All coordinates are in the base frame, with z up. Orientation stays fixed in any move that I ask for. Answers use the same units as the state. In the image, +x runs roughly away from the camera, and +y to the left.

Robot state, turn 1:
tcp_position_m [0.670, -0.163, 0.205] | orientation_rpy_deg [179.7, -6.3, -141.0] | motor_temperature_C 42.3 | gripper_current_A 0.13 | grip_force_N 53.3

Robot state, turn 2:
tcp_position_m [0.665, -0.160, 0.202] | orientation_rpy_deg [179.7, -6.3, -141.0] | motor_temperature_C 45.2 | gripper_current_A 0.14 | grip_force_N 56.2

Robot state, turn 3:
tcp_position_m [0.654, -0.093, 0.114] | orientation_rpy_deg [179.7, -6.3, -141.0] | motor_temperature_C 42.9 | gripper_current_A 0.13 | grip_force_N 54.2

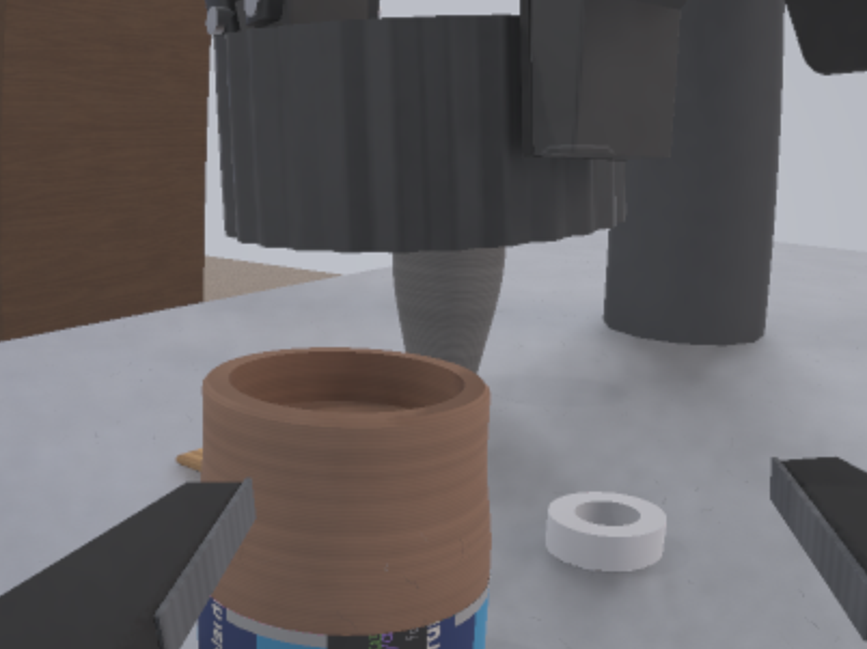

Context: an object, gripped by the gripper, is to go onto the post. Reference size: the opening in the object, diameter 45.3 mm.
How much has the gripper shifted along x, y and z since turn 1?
[-0.016, 0.070, -0.091]

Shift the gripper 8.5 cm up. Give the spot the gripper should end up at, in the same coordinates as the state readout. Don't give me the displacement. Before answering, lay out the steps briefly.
Now at [0.654, -0.093, 0.114]
Move by [0.000, 0.000, 0.085]
x: 0.654 + 0.000 = 0.654
y: -0.093 + 0.000 = -0.093
z: 0.114 + 0.085 = 0.199
Answer: [0.654, -0.093, 0.199]
